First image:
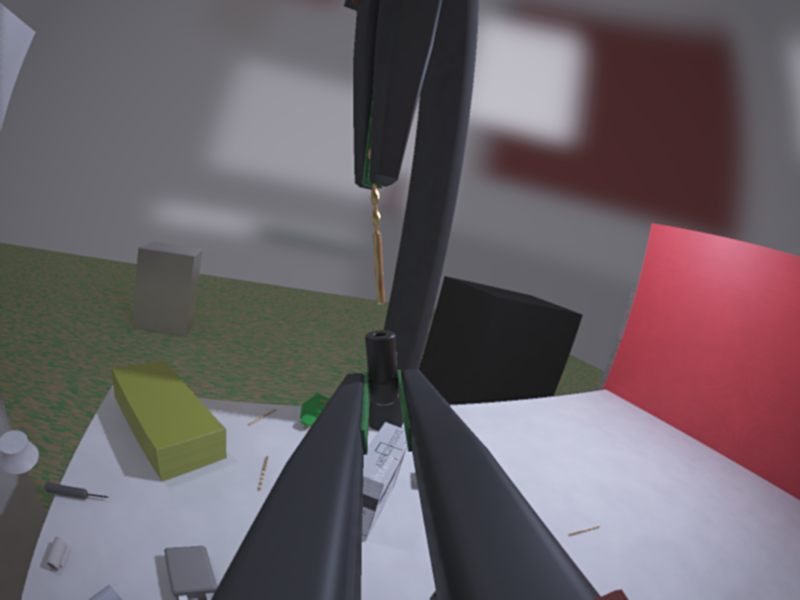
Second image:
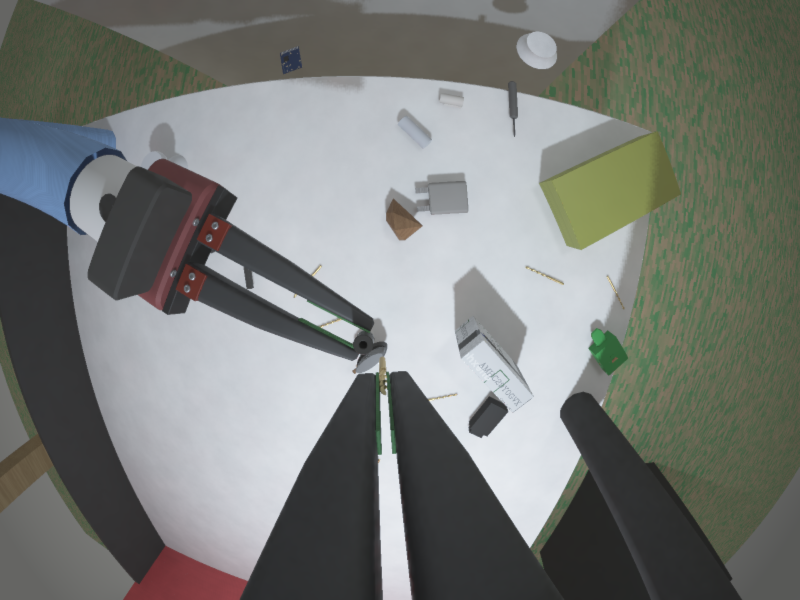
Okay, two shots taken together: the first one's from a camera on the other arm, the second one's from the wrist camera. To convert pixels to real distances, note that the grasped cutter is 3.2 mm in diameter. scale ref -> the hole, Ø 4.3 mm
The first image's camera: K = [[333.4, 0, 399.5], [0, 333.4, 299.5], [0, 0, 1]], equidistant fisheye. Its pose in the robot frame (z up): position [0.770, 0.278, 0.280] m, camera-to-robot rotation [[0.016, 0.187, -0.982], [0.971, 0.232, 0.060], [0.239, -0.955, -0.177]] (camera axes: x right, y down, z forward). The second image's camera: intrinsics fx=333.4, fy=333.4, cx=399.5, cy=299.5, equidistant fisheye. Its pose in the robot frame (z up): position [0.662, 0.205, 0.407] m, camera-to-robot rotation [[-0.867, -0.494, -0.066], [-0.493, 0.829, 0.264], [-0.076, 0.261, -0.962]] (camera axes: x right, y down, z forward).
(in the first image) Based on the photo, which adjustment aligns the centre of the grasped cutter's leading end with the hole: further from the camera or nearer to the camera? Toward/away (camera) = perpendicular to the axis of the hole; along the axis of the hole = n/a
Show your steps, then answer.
Leading end at (380, 303), hole at (379, 334)
Gap along the axis ≈ 8.8 mm
Pushed straight in, it lands at (382, 325)
Its miss has a component of 9.1 px further from the camera
Scale that way ≈ 0.76 px/mm
Offset = 9.1 / 0.76 = 12.0 mm
Answer: Nearer
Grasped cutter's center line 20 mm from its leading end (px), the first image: (377, 251)
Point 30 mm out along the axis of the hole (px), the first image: (374, 249)
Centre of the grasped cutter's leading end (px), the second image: (382, 359)
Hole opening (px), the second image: (363, 344)
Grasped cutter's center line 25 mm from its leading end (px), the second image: (382, 369)
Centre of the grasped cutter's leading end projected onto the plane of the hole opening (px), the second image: (382, 356)
